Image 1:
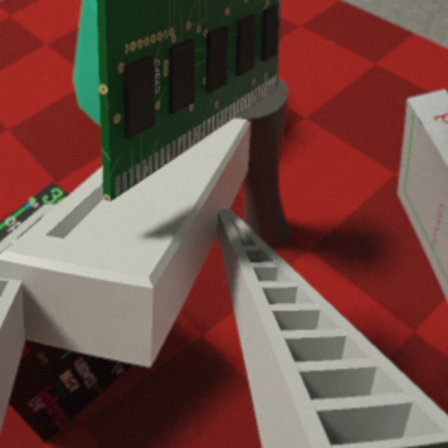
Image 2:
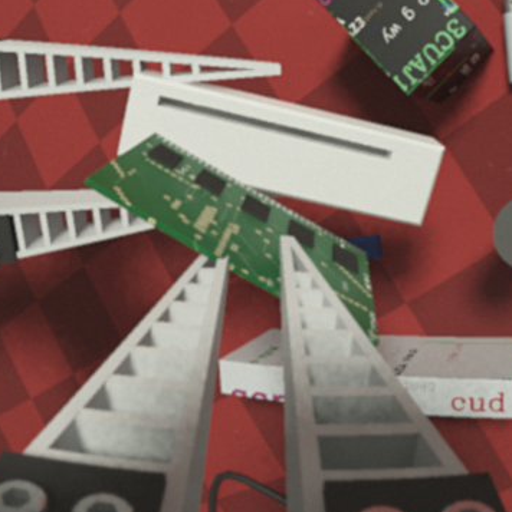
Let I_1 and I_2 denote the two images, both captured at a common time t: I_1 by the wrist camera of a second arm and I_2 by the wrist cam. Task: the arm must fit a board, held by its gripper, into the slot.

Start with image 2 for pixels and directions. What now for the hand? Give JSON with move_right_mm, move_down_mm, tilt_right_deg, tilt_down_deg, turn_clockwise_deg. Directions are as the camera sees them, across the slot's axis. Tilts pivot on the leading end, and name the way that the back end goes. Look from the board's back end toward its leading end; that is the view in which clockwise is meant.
{"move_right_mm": 4.8, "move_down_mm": -18.0, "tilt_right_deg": 5, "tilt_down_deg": 1, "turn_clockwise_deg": -16}
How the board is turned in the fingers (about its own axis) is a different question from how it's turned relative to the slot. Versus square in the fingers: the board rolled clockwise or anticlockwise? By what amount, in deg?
27° clockwise
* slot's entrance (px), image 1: (124, 169)
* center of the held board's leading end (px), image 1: (209, 133)
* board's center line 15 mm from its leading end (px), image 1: (211, 63)
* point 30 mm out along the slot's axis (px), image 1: (125, 34)
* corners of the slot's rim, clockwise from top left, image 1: (46, 234), (163, 126), (174, 127), (63, 237)
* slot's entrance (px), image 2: (276, 128)
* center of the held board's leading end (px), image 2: (259, 195)
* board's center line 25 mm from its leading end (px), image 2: (249, 222)
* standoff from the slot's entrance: 10.4 mm
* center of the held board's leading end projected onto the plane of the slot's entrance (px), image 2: (260, 185)
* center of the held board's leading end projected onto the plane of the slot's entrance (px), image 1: (207, 180)
